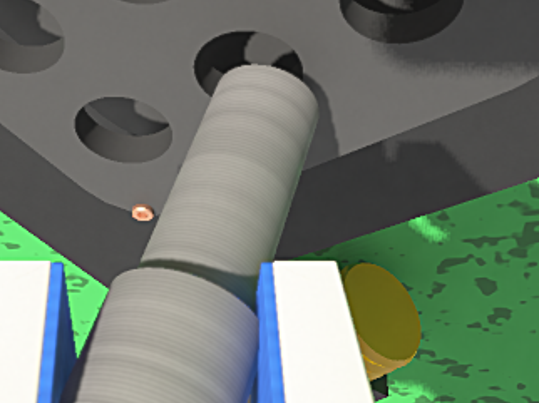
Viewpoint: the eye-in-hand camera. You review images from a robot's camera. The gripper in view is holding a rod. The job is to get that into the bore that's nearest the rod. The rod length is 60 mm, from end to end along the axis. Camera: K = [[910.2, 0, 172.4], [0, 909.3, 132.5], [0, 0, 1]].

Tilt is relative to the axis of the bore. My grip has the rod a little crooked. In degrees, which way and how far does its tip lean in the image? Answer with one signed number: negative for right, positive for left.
-12°
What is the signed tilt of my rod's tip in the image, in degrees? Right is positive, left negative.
12°
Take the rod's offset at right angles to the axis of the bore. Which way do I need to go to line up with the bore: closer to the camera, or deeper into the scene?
Closer to the camera.
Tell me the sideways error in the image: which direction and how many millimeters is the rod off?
Right, 3.7 mm
